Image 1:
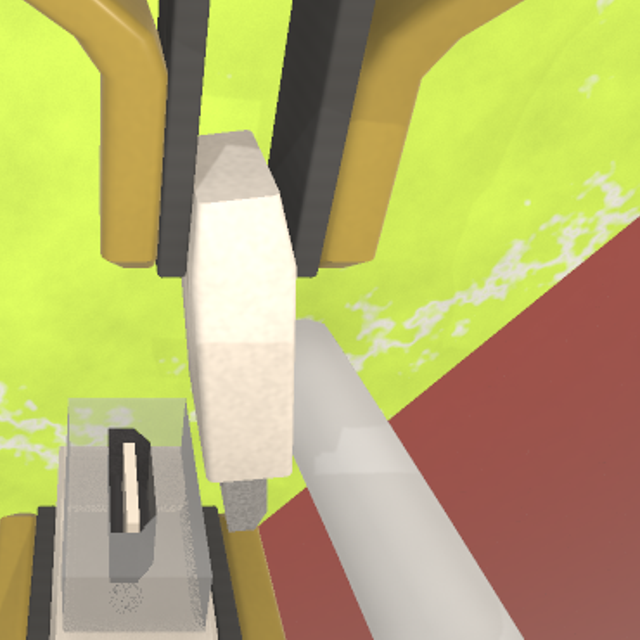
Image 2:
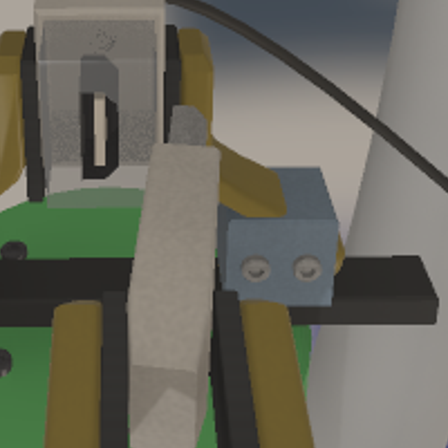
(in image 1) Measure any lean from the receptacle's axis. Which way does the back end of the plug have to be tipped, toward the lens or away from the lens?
Away from the lens
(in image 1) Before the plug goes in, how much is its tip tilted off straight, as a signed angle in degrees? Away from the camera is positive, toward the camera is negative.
+1.6°
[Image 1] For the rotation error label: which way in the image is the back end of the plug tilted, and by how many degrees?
Left, 7.3°
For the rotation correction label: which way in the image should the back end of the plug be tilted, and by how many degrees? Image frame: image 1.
Right, 7.3°
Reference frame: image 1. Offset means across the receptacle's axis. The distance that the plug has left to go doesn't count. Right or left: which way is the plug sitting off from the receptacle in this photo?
right
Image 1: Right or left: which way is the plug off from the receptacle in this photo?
It's off to the right.
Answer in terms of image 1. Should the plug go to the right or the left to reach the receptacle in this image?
The left
